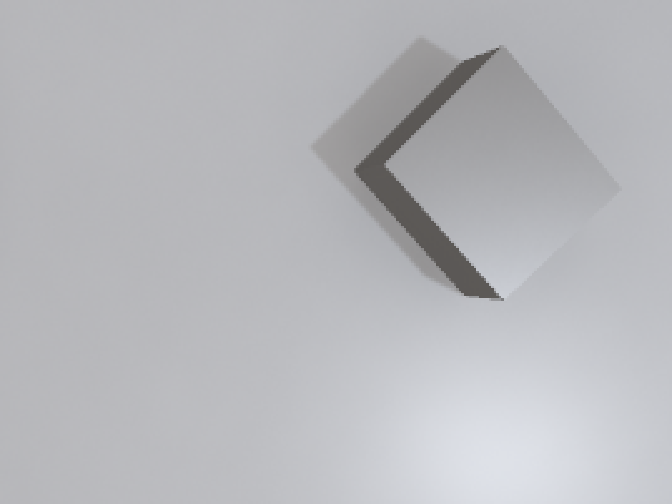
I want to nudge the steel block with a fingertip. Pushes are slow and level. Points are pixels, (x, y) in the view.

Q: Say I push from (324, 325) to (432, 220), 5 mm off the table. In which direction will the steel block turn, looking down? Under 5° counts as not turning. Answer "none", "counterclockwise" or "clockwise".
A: none
